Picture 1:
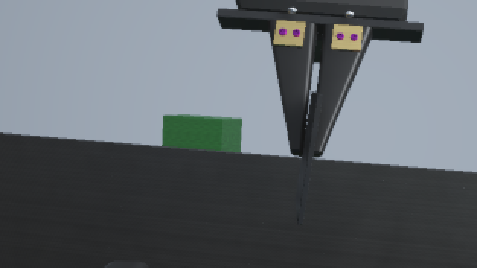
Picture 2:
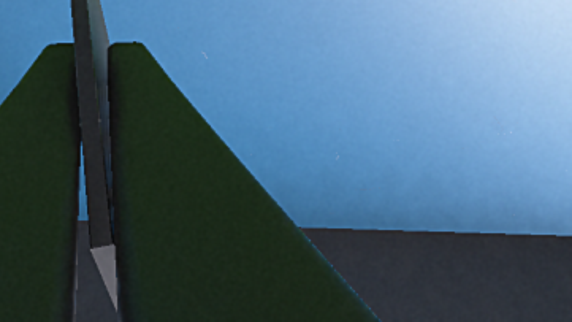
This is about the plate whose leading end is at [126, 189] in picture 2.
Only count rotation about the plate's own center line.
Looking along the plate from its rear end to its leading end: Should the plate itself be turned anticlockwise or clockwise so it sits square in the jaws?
Clockwise
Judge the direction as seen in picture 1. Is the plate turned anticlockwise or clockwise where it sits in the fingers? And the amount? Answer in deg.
Clockwise, 5 deg
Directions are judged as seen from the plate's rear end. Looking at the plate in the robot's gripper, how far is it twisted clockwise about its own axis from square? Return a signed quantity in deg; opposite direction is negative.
-5
